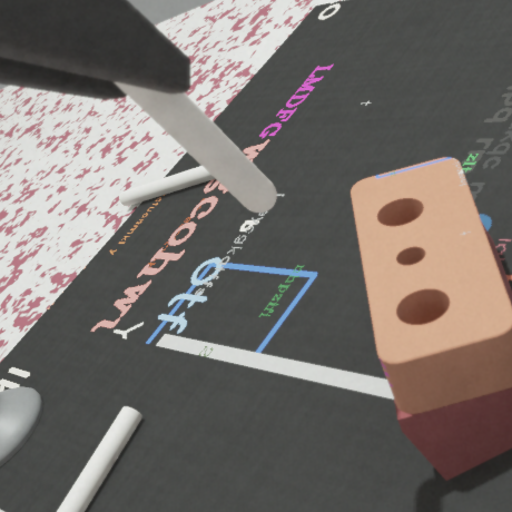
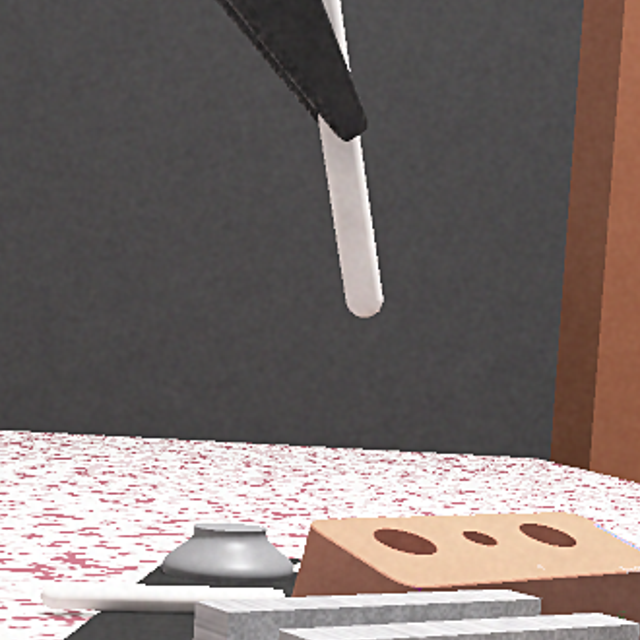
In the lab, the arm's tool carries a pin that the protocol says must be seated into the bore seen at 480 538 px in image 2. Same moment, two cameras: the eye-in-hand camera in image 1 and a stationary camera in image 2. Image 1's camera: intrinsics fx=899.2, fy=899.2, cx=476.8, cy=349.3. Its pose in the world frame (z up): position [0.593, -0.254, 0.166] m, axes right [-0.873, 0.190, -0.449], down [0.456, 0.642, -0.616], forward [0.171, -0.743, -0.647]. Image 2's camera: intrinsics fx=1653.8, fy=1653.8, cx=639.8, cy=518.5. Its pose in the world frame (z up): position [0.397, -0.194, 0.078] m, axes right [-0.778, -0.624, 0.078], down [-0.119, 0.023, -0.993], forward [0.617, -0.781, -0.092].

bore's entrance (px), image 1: (410, 255)
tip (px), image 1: (268, 204)
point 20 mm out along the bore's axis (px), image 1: (391, 190)
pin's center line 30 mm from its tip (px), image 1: (175, 112)
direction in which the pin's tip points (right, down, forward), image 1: [0.36, 0.41, 0.84]
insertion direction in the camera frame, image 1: [0.19, 0.72, 0.67]
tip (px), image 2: (366, 316)
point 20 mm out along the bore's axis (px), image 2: (505, 449)
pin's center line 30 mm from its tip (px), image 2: (344, 165)
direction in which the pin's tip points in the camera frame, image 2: [0.09, 0.94, 0.33]
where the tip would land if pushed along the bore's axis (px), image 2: (320, 495)
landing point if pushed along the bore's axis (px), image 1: (324, 340)
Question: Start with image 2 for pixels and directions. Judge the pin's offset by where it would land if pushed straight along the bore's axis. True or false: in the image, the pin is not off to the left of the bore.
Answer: False
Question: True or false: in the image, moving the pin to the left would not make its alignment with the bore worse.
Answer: False
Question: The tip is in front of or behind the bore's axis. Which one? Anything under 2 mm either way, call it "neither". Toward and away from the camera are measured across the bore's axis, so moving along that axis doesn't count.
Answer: neither
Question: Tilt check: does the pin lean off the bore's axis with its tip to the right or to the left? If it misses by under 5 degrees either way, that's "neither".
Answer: right
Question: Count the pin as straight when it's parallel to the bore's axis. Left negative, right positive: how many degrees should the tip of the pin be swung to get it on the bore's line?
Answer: -22°
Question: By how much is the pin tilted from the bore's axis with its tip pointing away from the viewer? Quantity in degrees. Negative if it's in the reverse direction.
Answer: 2
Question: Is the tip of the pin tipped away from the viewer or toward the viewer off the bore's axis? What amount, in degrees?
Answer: away, 2 degrees
